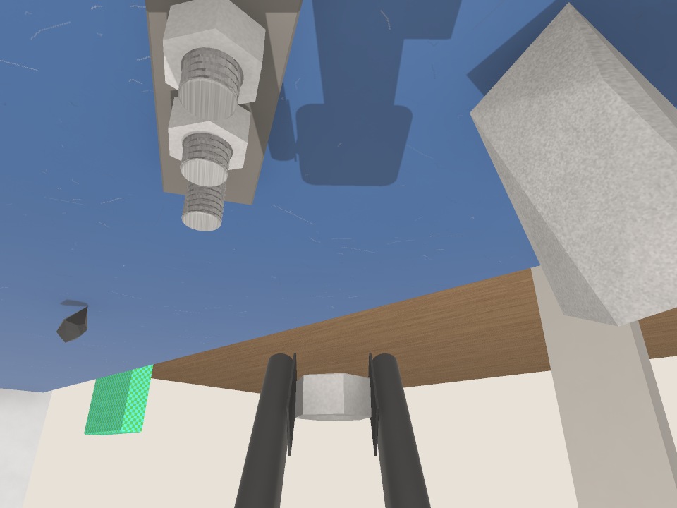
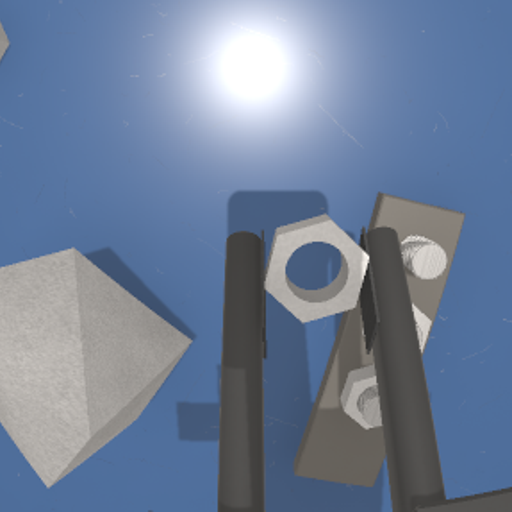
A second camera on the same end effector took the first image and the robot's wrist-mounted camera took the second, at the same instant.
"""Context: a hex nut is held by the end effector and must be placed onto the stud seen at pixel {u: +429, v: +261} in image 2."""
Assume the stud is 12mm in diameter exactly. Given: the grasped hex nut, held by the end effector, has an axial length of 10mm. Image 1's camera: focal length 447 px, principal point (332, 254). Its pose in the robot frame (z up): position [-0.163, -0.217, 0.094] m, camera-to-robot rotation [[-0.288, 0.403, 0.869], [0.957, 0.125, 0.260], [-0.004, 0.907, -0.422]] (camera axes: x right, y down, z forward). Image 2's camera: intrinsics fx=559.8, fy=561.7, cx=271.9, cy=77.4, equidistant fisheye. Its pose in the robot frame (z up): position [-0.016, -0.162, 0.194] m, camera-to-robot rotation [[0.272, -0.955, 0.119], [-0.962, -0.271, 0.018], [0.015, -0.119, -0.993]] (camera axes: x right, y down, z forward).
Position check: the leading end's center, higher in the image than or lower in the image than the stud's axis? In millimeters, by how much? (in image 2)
Higher, 11 mm
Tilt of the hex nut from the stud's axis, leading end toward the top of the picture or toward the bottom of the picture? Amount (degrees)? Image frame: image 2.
0 deg
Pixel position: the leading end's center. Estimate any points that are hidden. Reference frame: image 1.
(332, 379)
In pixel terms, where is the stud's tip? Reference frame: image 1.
(201, 222)
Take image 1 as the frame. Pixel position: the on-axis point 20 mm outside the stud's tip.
(192, 284)
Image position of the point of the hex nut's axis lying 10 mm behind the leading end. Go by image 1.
(332, 416)
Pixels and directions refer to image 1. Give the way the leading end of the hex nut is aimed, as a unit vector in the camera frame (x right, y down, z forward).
[0.00, -0.91, 0.42]
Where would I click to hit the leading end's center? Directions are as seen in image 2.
(312, 262)
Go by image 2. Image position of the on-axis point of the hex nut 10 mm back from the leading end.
(316, 272)
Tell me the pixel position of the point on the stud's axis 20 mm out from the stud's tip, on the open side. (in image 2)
(450, 276)
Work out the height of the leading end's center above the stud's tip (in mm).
44 mm
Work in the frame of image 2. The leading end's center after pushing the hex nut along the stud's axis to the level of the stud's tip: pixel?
(299, 231)
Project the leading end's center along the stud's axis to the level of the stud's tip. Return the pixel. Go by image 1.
(333, 240)
